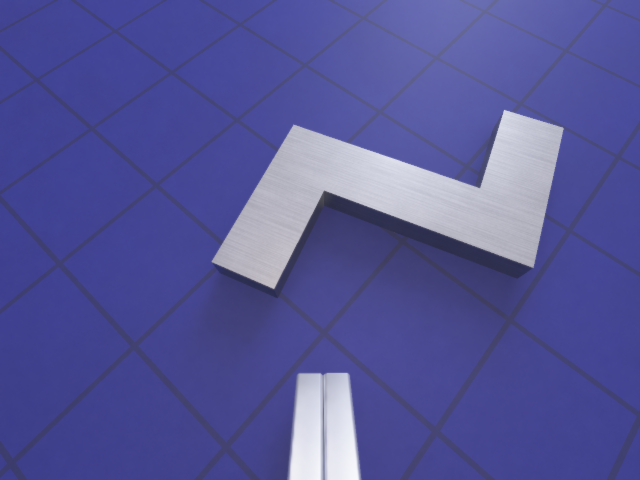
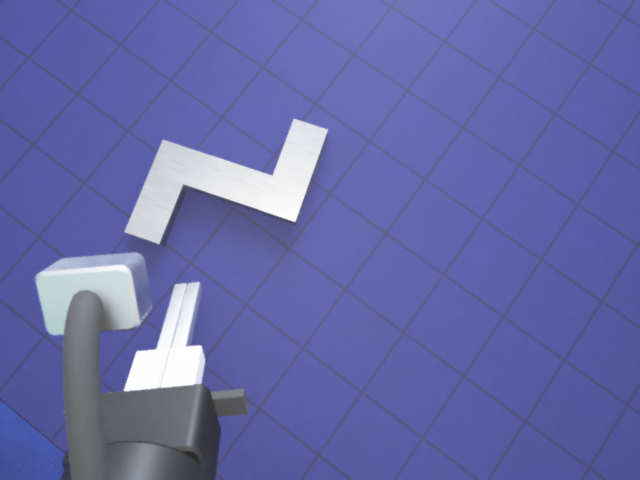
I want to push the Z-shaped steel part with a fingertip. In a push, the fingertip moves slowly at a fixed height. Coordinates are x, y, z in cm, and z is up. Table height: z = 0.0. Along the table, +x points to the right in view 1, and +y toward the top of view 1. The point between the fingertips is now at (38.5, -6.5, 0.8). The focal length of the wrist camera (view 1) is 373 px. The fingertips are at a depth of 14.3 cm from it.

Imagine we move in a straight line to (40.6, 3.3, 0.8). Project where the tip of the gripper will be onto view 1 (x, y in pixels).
(364, 169)

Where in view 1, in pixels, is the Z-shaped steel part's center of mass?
(399, 197)

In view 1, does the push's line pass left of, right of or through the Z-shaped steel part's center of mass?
Left of it

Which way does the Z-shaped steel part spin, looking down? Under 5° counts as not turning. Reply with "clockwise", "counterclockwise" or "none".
clockwise

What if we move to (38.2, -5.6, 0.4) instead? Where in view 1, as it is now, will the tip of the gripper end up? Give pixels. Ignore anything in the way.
(314, 357)
